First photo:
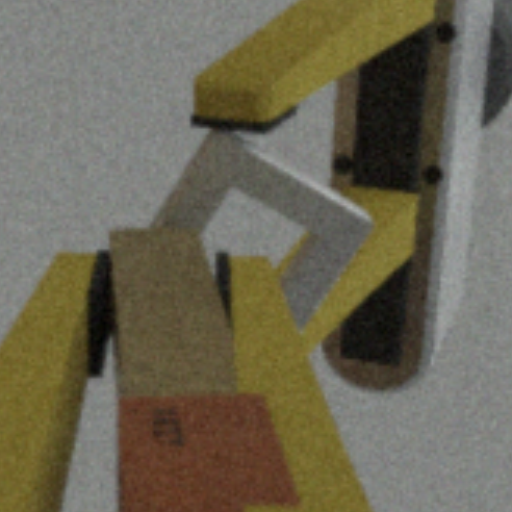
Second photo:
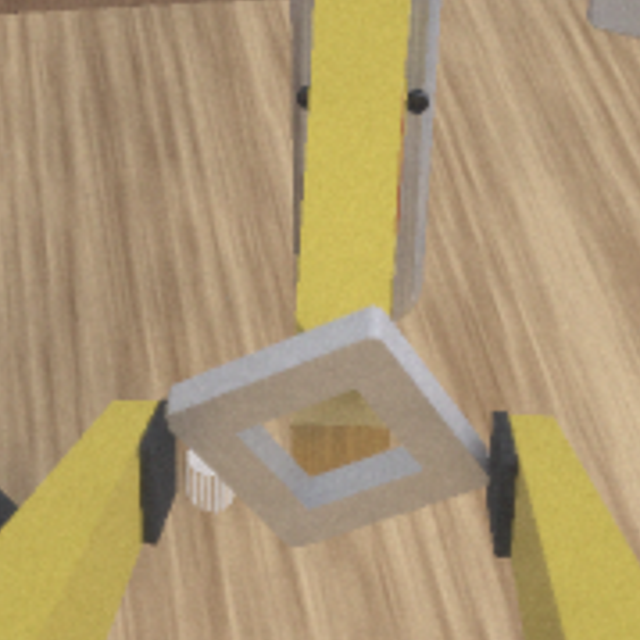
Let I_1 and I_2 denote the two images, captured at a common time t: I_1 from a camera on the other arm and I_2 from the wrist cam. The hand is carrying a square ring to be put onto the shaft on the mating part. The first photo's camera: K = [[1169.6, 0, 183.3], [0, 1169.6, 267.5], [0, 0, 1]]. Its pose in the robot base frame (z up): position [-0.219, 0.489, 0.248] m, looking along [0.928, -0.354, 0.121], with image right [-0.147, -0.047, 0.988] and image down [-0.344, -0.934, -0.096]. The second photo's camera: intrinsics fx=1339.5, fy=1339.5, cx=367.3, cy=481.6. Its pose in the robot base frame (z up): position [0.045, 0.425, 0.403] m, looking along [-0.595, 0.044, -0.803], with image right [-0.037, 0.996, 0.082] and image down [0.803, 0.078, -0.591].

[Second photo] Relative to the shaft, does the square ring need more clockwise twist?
Yes.

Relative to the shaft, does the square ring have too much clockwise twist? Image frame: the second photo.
No.

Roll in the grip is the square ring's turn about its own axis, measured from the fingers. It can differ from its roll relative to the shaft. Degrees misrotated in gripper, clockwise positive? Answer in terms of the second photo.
-31.0°

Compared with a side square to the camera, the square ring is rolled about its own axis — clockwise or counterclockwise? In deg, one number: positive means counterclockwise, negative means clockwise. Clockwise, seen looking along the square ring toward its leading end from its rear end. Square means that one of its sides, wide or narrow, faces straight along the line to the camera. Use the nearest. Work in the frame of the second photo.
33.0

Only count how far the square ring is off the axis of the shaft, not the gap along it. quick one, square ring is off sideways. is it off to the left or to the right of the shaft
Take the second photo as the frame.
to the left

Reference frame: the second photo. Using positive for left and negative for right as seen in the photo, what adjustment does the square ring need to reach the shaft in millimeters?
-1.2 mm

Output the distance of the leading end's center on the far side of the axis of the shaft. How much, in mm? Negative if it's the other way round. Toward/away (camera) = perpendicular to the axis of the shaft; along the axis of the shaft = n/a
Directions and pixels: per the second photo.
-14.8

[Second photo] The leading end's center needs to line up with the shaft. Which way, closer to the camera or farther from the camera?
Farther

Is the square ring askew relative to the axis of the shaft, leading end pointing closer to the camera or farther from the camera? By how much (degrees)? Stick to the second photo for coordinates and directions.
0.6° closer

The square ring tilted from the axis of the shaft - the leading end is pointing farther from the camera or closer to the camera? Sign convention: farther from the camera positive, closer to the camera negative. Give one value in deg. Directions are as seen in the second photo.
-0.6

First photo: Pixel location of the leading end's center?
(248, 256)

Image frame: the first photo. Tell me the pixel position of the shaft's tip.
(153, 270)

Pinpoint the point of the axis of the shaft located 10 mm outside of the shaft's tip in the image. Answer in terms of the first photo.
(148, 246)

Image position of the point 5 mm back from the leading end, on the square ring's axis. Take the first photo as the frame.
(243, 245)

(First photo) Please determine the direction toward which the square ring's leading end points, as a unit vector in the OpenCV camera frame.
[0.10, 0.35, -0.93]

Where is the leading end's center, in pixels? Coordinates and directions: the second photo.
(332, 420)

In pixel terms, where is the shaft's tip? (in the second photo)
(339, 457)

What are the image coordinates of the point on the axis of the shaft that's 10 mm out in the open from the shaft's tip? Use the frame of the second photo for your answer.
(336, 517)

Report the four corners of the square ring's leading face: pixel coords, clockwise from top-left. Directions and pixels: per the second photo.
(164, 386), (378, 300), (492, 452), (294, 519)

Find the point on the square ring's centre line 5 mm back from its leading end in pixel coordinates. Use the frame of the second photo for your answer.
(330, 452)

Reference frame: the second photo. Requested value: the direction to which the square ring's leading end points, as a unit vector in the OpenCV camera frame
[0.03, -0.78, 0.63]

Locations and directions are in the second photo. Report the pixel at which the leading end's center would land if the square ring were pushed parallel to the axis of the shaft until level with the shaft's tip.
(335, 378)

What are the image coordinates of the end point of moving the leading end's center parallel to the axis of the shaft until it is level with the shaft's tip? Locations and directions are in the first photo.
(254, 272)
